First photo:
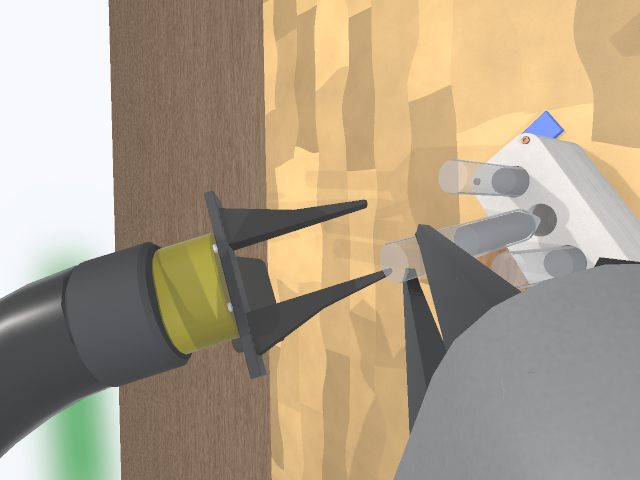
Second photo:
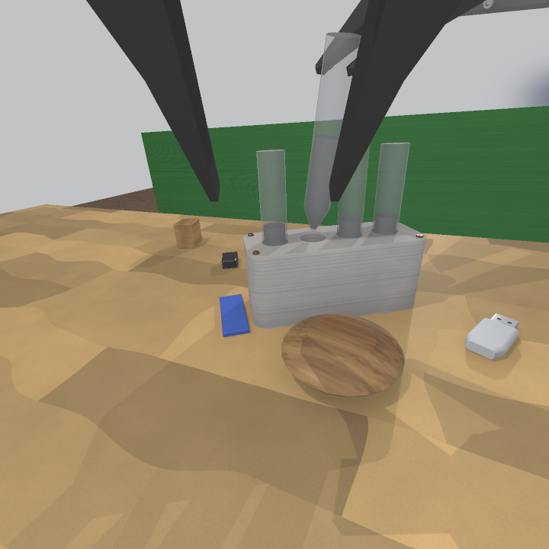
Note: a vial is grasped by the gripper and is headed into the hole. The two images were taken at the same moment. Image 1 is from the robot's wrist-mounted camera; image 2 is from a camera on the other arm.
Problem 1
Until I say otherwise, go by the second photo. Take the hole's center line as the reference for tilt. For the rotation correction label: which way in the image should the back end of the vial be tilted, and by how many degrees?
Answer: Left, 7°
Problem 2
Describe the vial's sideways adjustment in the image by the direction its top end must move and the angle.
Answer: Left, 7°
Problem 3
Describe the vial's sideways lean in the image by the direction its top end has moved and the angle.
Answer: Right, 7°
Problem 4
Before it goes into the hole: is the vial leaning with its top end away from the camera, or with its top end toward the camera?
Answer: toward
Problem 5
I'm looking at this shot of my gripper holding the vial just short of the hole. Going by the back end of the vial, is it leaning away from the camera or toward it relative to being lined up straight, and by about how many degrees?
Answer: Toward the camera, 7°
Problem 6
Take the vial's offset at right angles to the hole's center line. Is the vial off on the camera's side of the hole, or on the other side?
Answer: the other side
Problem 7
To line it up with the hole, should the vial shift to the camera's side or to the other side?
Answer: the camera's side
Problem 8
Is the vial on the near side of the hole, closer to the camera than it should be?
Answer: No
